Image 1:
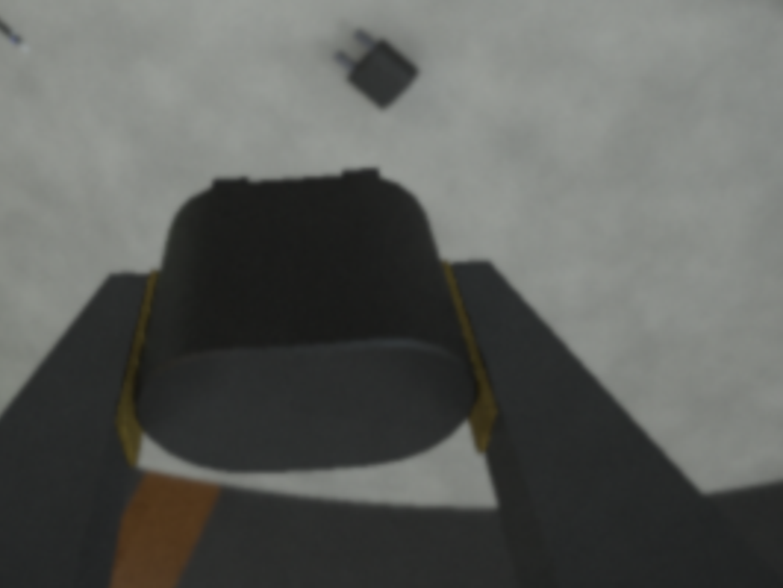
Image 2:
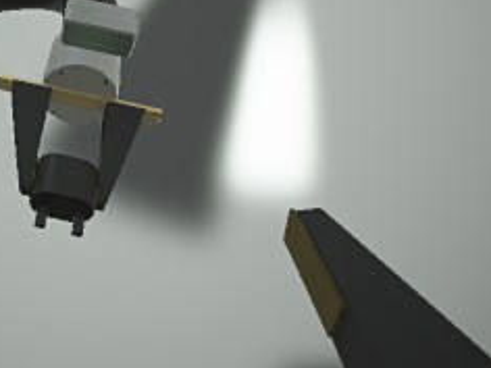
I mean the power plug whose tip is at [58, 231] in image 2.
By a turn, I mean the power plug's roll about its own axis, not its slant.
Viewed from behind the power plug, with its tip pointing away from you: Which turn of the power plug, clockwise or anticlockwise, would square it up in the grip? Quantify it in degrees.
3° clockwise
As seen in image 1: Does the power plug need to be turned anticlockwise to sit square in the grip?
no
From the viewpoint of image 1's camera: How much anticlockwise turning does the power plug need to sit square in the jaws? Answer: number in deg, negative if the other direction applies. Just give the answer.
-3
